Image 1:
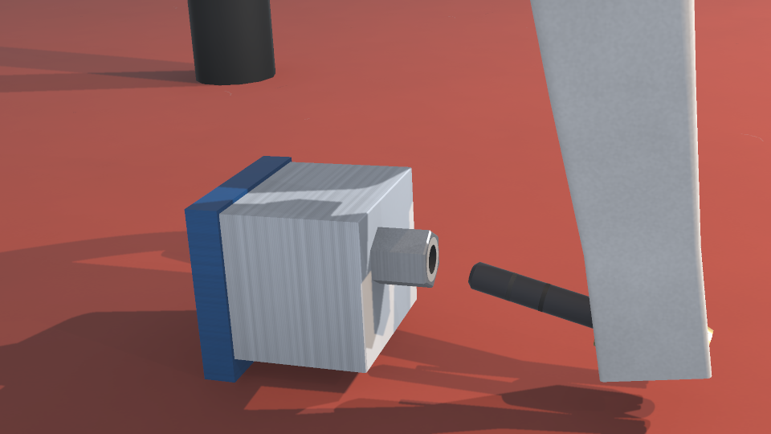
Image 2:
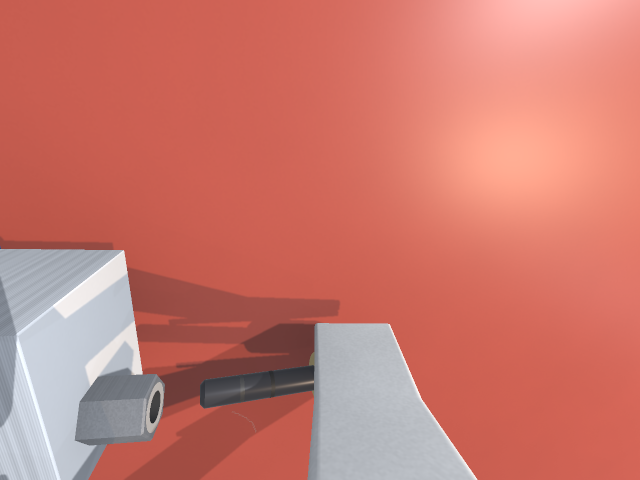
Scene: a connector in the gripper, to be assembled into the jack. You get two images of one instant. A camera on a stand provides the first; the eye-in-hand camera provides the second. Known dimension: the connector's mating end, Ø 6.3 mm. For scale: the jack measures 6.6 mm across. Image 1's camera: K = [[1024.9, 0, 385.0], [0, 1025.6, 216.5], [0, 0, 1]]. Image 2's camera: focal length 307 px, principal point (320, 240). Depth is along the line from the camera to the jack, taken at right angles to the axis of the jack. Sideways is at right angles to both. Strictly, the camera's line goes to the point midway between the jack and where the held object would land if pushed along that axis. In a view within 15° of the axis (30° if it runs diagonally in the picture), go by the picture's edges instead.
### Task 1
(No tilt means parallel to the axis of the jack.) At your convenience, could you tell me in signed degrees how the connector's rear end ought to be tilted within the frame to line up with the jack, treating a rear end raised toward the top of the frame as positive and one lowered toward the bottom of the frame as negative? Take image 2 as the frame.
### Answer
-5°

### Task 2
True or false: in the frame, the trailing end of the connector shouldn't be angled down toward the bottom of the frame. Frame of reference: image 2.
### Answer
False

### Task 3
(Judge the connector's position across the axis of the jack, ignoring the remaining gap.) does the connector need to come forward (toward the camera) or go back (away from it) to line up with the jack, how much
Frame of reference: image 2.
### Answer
forward, 2 mm

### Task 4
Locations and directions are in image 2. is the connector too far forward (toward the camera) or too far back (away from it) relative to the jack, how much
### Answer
too far back, 2 mm

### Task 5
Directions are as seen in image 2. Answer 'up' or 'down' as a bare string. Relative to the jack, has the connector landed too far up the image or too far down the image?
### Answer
up

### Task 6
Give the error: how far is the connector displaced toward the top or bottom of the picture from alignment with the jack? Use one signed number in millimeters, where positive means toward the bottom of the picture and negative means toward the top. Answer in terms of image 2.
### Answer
-2 mm

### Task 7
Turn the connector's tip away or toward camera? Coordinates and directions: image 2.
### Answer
away

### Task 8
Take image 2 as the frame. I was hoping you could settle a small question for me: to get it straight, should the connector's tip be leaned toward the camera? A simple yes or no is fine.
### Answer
No
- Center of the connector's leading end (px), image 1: (471, 274)
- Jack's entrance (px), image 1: (432, 259)
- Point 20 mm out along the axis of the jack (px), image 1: (520, 265)
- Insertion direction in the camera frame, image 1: [-0.95, -0.06, 0.30]
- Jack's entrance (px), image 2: (155, 406)
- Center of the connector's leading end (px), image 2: (200, 394)
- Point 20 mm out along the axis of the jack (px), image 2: (246, 401)
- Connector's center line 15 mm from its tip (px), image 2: (262, 385)
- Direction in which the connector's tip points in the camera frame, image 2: [-0.93, -0.03, -0.38]
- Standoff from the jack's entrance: 9 mm
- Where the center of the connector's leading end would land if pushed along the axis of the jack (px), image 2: (159, 396)
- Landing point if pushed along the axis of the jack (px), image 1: (432, 271)
